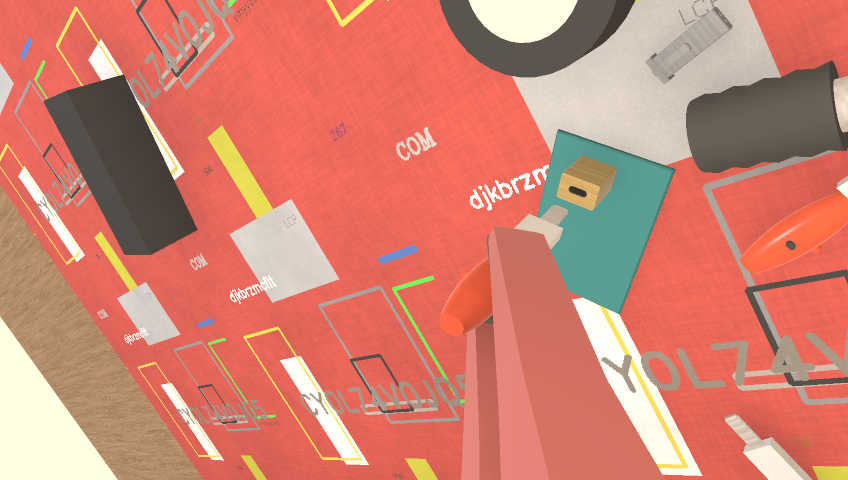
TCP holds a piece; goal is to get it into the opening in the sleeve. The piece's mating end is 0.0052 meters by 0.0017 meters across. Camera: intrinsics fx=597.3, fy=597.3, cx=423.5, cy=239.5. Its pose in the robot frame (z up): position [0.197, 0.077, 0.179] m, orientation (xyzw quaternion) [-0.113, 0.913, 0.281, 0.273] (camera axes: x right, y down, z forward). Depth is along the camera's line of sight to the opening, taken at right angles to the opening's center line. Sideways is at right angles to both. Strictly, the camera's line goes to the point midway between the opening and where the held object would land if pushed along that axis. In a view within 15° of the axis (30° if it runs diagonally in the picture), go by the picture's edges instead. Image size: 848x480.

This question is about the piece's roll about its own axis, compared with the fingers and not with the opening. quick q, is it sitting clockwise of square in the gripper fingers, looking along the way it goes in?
no
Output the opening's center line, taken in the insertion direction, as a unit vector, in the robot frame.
[0.00, 0.00, -1.00]
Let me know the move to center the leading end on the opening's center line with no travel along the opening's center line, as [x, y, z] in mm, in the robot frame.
[0.0, 0.0, 0.0]
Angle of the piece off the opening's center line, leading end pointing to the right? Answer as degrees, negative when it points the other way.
0
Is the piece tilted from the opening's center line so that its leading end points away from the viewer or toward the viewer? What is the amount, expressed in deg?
away, 4°
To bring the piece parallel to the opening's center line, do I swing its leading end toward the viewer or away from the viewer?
toward
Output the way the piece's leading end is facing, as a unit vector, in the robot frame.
[0.04, 0.06, -1.00]
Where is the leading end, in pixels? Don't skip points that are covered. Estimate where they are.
(560, 208)
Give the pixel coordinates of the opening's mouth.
(577, 191)
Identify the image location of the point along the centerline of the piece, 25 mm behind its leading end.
(527, 244)
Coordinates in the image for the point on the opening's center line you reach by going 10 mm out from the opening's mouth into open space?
(564, 205)
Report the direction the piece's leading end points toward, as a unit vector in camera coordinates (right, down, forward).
[0.53, -0.42, 0.74]
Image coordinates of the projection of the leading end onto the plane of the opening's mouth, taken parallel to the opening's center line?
(577, 191)
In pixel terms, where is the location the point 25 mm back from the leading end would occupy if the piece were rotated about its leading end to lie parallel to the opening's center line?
(522, 248)
